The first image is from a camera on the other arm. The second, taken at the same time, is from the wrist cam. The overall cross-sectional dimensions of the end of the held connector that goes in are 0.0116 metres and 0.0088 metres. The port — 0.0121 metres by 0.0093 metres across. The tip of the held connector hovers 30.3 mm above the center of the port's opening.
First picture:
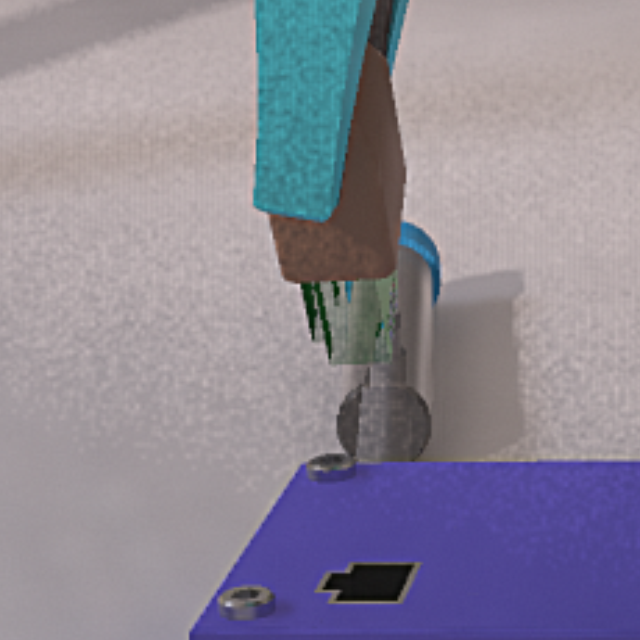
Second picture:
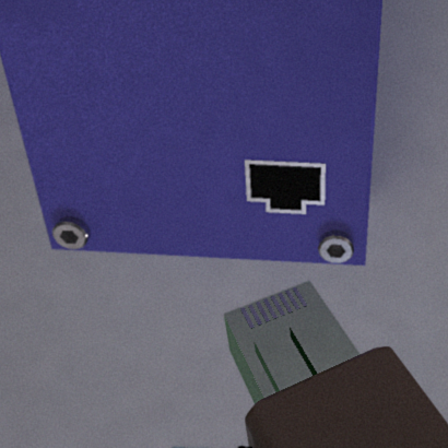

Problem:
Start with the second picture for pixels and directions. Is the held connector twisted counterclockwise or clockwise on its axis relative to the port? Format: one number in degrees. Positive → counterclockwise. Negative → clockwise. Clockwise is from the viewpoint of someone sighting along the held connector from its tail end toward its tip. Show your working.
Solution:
Across its tip, its midline runs from [225, 331] to [309, 297]
Matched to the port, that would run from [225, 329] to [310, 299]
So it's rolled about 3° counterclockwise
Final answer: 3
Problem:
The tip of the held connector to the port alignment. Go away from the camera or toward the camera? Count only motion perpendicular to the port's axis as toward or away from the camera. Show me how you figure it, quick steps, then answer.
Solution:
The second picture: tip at [269, 313], port at [285, 182]
The first picture: tip at [365, 327], port at [375, 582]
Let g be the gap along the axis, d the offset away from the second picture's camera, and s the offset to the right in the second picture
s ≈ 1.2 mm
In the second picture it looks 16.7 mm out along the axis: 0.59 g + 0.81 d - 0.01 s = 16.7
In the first picture it looks 27.9 mm out along the axis: 0.94 g + 0.13 d - 0.32 s = 27.9
Solving: g = 30.3 mm, d = -1.4 mm
Final answer: away
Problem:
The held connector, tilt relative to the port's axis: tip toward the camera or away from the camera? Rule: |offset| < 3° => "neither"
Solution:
away
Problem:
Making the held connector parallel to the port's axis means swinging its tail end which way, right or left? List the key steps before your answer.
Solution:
Tip at [269, 313]
10 mm back along its center line: [302, 372]
If it were straight, that would be at [257, 380]
The difference has a component of 43.2 px right
At about 8.71 px/mm, that's 43.2 / 8.71 = 5.0 mm
Its tail end leans asin(5.0 / 10) = 30° that way, so its tip points left
Final answer: left
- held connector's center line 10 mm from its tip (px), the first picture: [352, 260]
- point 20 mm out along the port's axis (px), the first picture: [363, 413]
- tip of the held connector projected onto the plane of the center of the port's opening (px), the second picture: [293, 177]
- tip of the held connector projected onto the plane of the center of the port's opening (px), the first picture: [382, 586]
